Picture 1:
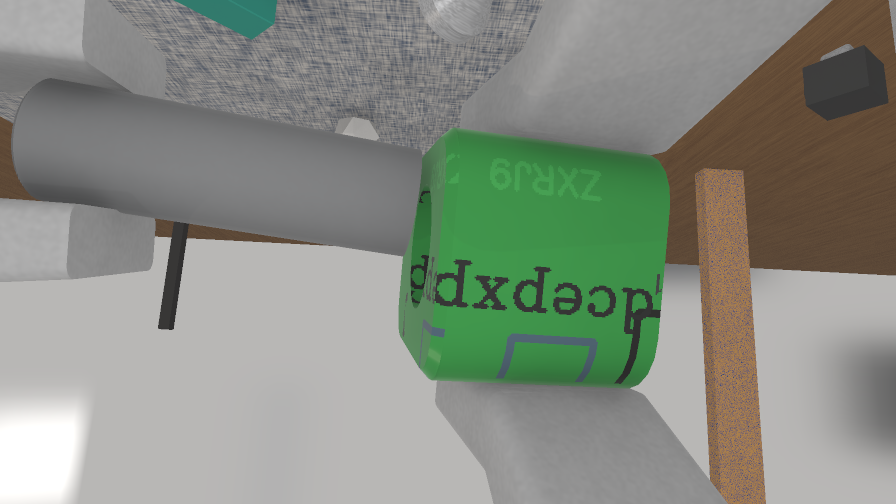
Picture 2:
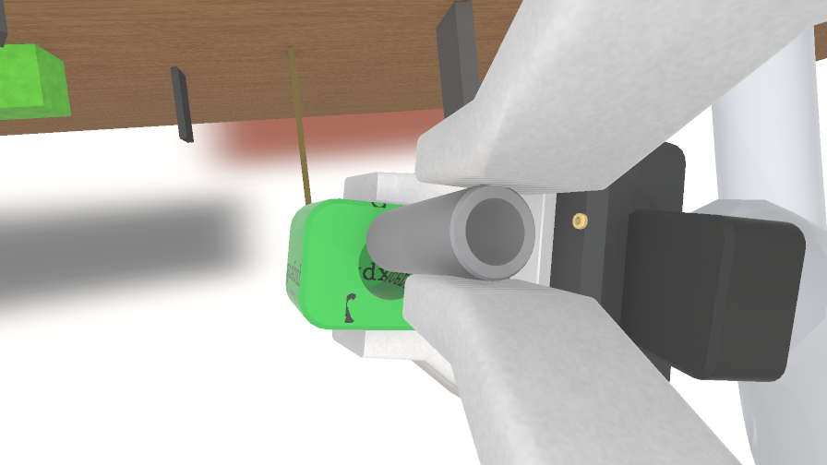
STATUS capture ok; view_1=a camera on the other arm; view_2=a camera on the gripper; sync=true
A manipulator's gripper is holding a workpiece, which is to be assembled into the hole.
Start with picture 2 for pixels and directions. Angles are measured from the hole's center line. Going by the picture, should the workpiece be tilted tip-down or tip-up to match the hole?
tip-up

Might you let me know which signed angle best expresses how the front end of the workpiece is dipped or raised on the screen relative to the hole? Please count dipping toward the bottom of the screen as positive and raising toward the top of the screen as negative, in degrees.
+4°
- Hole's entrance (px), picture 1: x=420, y=246
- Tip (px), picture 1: x=410, y=203
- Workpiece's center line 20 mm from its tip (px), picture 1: x=264, y=177
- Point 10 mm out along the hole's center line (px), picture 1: x=348, y=240
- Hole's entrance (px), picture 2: x=393, y=264
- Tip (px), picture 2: x=396, y=240
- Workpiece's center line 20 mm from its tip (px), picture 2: x=429, y=237
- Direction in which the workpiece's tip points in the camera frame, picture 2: [-0.37, 0.05, 0.93]
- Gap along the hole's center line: 1.8 mm
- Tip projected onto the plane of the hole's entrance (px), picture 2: x=393, y=240
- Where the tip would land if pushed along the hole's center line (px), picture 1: x=423, y=204

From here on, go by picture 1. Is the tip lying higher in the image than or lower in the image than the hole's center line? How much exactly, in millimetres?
6.0 mm higher

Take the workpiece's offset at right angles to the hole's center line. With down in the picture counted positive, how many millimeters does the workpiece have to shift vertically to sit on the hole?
6.0 mm

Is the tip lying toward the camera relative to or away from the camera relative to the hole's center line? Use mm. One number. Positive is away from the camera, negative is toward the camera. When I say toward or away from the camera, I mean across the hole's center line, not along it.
0.6
